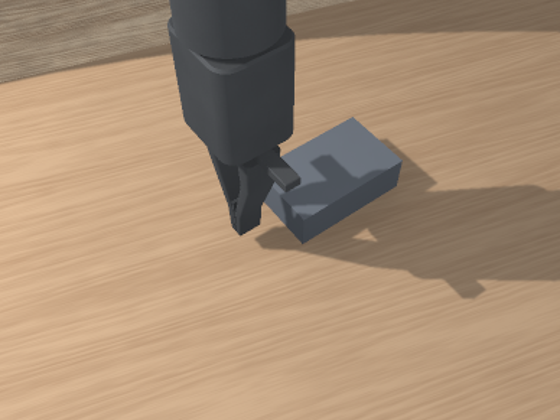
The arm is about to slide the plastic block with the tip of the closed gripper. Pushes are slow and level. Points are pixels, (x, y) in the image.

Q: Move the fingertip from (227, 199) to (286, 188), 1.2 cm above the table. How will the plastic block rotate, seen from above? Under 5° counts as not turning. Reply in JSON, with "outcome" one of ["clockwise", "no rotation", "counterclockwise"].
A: {"outcome": "no rotation"}
